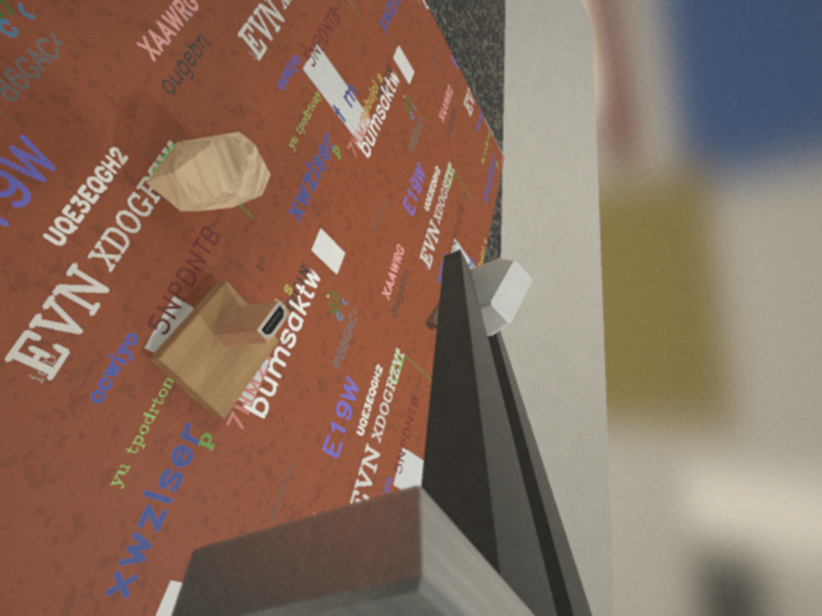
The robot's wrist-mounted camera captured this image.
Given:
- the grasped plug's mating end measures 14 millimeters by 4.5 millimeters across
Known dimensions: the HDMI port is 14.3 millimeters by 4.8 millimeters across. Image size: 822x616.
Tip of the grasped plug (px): (439, 311)
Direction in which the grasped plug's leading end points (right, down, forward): [-0.53, 0.16, 0.83]
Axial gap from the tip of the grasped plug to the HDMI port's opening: 79.5 mm
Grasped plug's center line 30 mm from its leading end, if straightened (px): (536, 300)
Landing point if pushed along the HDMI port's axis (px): (267, 330)
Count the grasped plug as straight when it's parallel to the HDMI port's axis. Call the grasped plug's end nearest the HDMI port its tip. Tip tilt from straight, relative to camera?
22° away from the camera.
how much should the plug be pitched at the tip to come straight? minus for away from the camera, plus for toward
+22°
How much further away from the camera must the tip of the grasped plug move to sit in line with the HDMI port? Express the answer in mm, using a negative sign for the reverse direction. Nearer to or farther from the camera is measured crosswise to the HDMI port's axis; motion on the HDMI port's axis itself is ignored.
4.1
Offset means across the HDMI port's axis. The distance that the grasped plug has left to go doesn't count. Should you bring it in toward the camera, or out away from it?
Out away from it
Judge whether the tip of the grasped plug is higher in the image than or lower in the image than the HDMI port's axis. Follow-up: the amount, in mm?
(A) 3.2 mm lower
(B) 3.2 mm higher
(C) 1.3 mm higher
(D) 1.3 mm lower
A
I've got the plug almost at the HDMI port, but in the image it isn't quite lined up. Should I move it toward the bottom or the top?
top
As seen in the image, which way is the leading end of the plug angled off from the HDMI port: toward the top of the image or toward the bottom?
bottom
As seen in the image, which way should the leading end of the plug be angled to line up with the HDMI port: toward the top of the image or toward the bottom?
top
